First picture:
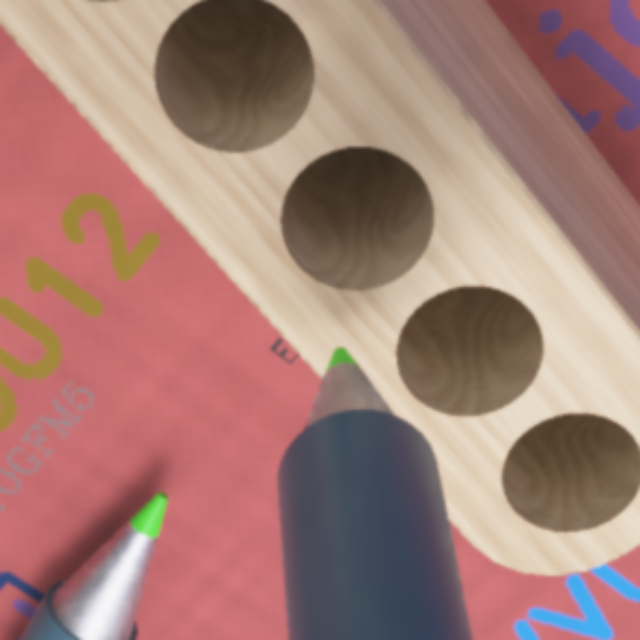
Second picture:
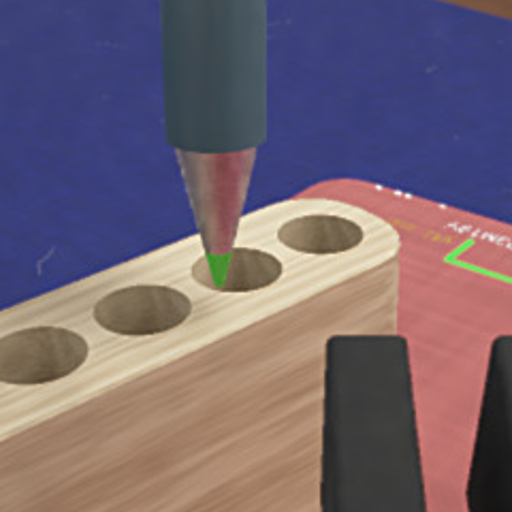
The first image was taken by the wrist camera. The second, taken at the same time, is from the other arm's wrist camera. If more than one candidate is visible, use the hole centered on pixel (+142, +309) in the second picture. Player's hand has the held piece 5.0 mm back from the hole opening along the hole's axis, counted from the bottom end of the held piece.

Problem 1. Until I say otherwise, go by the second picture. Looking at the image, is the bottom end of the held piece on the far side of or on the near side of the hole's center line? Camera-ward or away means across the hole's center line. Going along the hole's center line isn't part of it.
Near side
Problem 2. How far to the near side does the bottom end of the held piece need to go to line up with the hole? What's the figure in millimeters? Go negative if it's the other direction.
-2.3
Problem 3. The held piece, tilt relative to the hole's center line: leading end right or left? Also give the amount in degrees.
Left, 0.7 degrees
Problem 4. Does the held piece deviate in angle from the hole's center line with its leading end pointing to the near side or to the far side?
Near side
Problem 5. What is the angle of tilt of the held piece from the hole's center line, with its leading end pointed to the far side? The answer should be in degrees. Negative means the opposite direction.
-4.1
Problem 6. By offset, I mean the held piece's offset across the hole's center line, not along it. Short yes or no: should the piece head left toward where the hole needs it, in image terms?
Yes
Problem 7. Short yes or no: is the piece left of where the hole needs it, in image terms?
No
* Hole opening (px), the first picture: (357, 220)
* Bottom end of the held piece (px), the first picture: (340, 353)
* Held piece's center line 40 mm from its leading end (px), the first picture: (370, 576)
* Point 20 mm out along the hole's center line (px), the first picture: (357, 311)
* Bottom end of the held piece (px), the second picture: (219, 284)
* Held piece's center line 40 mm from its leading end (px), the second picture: (213, 34)
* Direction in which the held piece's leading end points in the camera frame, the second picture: [0.00, 0.94, 0.35]
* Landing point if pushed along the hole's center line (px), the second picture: (220, 312)
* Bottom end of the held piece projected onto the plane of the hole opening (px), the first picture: (340, 330)
